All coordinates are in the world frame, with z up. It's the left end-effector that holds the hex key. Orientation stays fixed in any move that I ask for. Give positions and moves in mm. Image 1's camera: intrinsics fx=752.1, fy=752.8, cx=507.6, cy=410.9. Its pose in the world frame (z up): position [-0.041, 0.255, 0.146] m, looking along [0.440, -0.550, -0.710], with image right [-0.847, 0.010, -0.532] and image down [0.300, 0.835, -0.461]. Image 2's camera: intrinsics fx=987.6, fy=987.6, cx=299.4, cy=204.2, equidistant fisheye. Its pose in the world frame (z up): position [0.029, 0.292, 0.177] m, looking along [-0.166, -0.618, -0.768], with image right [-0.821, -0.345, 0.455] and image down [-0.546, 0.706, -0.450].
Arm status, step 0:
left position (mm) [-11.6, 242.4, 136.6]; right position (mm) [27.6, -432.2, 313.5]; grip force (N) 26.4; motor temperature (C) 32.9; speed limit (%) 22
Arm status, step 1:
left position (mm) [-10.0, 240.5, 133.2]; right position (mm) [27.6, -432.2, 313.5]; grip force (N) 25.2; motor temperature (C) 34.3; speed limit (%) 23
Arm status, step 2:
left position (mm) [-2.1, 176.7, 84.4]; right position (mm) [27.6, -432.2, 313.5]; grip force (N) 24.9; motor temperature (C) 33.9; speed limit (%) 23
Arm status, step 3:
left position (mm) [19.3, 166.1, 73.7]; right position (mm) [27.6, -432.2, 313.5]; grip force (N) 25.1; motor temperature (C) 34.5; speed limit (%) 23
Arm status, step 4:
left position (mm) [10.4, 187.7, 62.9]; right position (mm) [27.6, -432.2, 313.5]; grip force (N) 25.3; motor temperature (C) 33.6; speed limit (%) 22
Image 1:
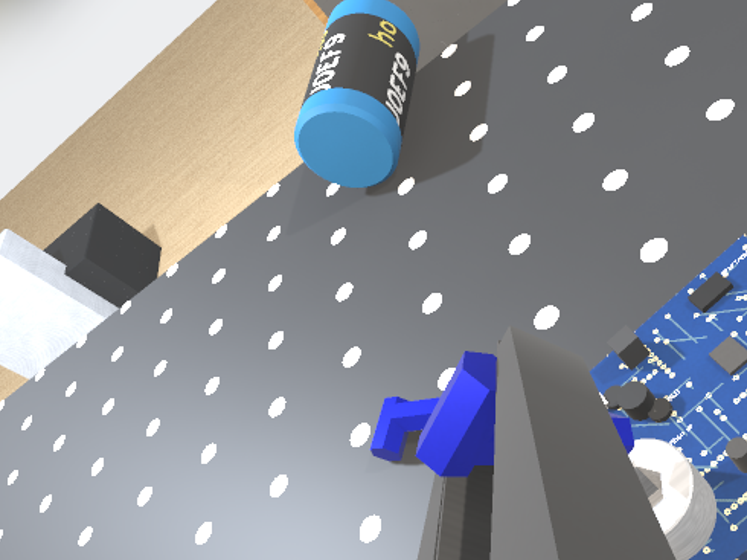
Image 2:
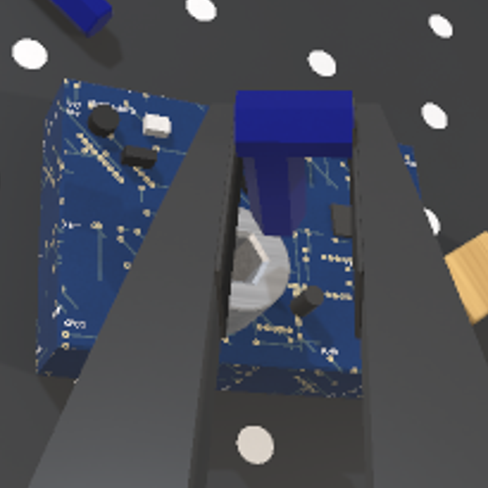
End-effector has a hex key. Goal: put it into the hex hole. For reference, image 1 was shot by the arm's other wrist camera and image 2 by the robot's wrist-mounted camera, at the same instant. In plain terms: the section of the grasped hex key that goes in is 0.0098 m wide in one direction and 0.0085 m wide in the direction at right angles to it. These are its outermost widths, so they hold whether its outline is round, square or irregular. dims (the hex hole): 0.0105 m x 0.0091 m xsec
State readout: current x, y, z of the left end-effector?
[10.4, 187.7, 62.9]

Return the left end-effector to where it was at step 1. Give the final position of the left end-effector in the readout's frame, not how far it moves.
[-10.0, 240.5, 133.2]

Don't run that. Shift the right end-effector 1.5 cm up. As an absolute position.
[27.6, -432.2, 328.5]
